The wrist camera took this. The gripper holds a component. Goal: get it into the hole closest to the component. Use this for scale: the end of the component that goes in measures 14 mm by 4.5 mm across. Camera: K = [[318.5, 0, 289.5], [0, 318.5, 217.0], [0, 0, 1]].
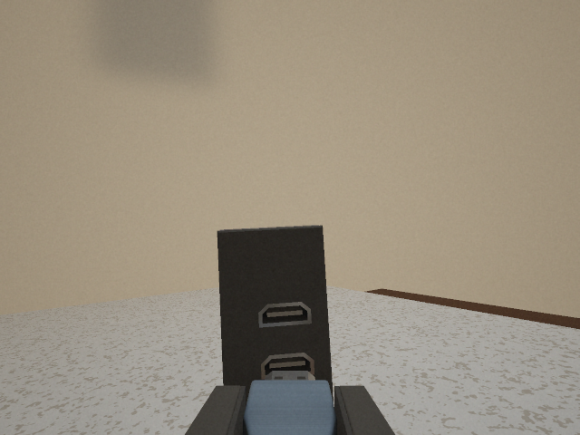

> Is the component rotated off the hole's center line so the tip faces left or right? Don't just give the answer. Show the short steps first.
Tip at x=290, y=378
20 mm back along its center line: x=290, y=424
If it were straight, that would be at x=296, y=417
The difference has a component of 7.9 px left
At about 4.59 px/mm, that's 7.9 / 4.59 = 1.7 mm
Its back end leans asin(1.7 / 20) = 5° that way, so its tip points right
Answer: right
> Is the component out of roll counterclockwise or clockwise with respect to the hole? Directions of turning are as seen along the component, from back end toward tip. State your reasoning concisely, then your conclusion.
Across its tip, its midline runs from x=265, y=378 to x=314, y=378
Matched to the hole, that would run from x=265, y=379 to x=314, y=376
So it's rolled about 3° clockwise
Answer: clockwise
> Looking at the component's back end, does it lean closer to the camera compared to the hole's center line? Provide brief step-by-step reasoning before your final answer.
Tip at x=290, y=378
20 mm back along its center line: x=290, y=424
If it were straight, that would be at x=296, y=417
The difference has a component of 5.1 px farther from the camera
At about 4.71 px/mm, that's 5.1 / 4.71 = 1.1 mm
Its back end leans asin(1.1 / 20) = 3° that way, so its tip points closer to the camera
Answer: no
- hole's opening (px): x=287, y=365
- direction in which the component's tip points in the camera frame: [0.00, 0.00, 1.00]
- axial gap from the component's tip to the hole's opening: 9.2 mm
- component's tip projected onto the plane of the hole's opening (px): x=287, y=365
